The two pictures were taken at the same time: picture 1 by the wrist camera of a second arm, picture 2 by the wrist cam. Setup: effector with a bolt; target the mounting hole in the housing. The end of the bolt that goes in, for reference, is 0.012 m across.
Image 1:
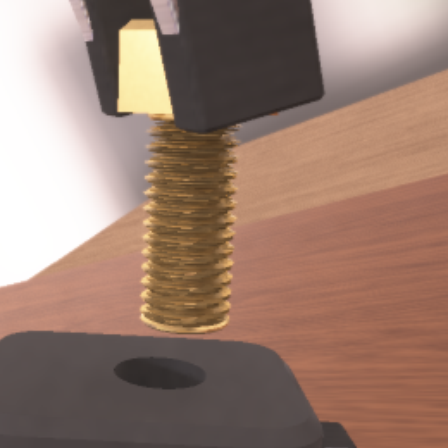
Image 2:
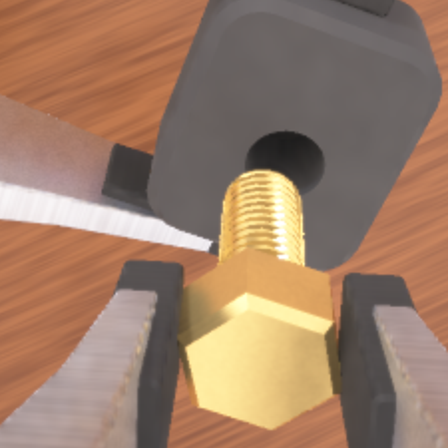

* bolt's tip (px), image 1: [184, 321]
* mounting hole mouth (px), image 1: [160, 372]
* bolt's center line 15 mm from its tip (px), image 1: [190, 208]
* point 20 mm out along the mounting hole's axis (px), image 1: [169, 228]
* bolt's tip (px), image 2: [262, 201]
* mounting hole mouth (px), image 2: [284, 165]
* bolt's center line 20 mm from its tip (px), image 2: [261, 281]
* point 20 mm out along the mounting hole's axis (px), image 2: [286, 240]
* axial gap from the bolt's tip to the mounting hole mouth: 8.2 mm
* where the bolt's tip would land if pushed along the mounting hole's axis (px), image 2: [262, 172]
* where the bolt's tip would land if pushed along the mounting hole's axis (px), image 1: [180, 380]
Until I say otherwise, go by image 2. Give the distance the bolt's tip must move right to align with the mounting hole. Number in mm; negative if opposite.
+3.6
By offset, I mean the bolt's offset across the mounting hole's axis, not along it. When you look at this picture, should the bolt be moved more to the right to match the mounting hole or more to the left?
right
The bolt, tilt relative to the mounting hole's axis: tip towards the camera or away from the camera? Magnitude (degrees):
1 deg away
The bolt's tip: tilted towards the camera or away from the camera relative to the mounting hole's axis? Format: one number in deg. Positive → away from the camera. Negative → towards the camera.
+1
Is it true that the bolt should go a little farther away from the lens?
No
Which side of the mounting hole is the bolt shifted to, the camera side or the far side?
The far side, 1.3 mm.
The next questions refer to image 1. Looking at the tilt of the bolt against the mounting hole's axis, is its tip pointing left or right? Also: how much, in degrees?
1 deg right
